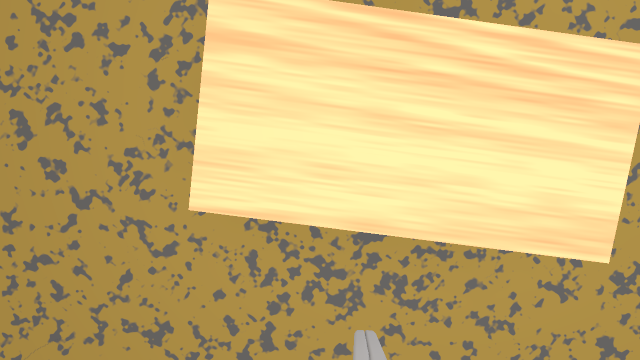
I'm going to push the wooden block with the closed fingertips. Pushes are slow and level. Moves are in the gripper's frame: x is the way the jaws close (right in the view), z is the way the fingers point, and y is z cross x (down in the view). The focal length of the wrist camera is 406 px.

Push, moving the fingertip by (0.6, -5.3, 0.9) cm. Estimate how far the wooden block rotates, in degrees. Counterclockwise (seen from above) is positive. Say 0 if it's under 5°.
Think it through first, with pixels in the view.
The push goes from (364, 334) to (390, 166).
In the view, it goes mostly up.
The center of mass is at (392, 130).
The push's line passes through the center of mass.
Pushing up, through the center of mass, slides it with almost no turn.
Answer: 0
